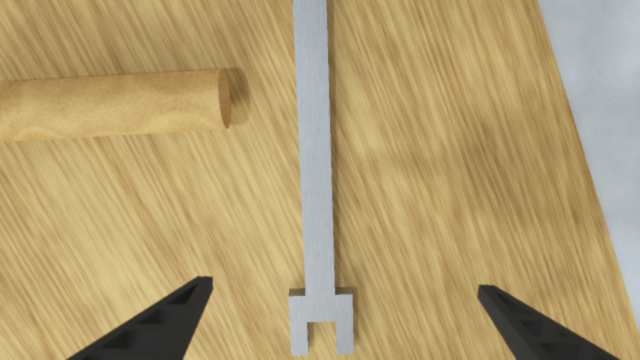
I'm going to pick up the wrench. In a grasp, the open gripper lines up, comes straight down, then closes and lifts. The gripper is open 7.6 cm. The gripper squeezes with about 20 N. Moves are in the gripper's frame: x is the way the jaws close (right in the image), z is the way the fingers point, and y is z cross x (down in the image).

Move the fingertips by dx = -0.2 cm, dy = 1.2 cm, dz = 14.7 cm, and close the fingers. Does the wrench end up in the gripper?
Yes
